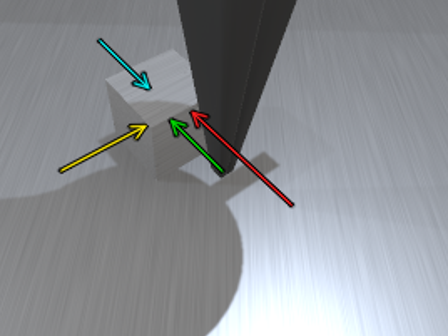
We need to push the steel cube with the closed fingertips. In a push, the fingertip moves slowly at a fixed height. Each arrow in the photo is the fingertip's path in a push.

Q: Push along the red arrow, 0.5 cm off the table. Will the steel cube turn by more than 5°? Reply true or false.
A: true
